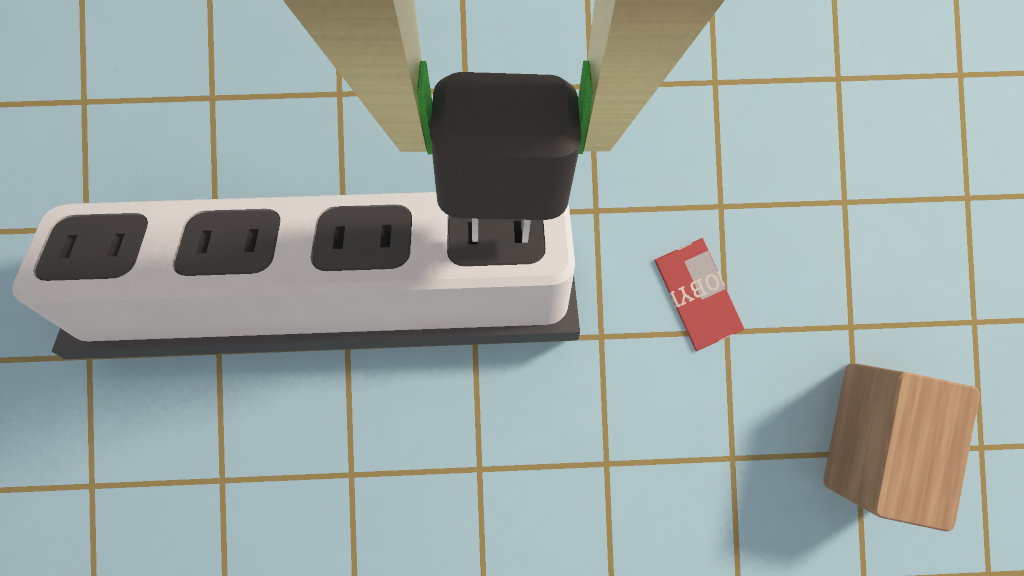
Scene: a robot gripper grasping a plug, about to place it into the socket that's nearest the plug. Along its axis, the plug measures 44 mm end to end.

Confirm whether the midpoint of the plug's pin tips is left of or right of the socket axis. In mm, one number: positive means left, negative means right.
-1

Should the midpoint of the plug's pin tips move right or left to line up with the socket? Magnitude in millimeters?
1 mm left

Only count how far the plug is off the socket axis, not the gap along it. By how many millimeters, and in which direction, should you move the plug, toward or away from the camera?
5 mm away from the camera

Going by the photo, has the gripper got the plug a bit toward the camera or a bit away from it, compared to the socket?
A bit toward the camera, 5 mm.

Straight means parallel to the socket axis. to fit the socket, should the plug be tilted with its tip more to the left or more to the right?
right

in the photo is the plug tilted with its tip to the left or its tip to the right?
left

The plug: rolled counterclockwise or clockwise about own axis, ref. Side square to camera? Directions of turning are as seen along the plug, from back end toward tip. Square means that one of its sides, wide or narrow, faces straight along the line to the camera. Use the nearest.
Counterclockwise
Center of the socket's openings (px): [495, 232]
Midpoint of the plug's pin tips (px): [500, 232]
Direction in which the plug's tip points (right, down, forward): [-0.05, 0.50, 0.87]
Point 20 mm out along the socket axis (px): [493, 184]
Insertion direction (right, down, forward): [0.00, 0.50, 0.87]
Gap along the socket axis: 7 mm
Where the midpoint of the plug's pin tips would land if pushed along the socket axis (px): [500, 247]
